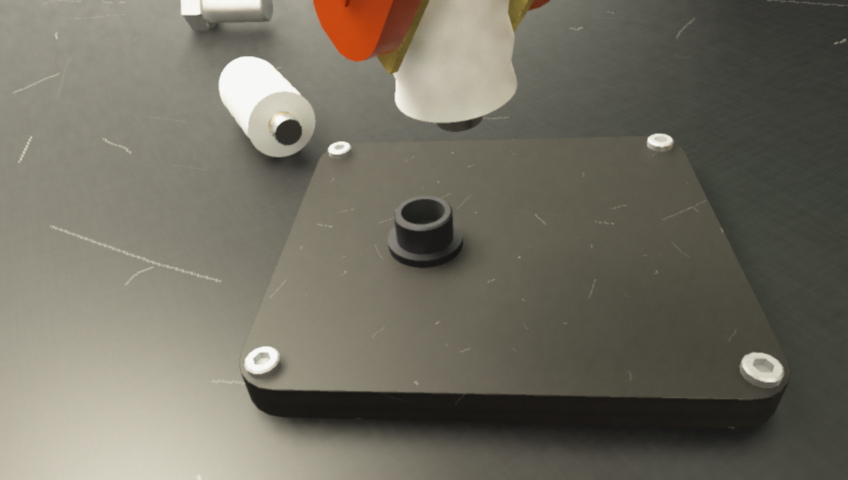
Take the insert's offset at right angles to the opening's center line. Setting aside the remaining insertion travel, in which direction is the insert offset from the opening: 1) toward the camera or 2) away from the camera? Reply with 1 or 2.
1
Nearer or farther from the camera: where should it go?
farther
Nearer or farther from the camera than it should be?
nearer
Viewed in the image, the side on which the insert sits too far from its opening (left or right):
Right
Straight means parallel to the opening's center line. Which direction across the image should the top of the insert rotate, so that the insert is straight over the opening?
Right
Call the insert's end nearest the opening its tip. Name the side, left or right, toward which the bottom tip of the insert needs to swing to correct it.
left
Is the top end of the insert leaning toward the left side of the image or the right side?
Left side
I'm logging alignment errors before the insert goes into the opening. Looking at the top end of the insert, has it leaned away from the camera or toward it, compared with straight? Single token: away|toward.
toward
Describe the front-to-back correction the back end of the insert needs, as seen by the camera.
Leaning away from the camera
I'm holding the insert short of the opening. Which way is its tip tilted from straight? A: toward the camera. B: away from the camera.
B
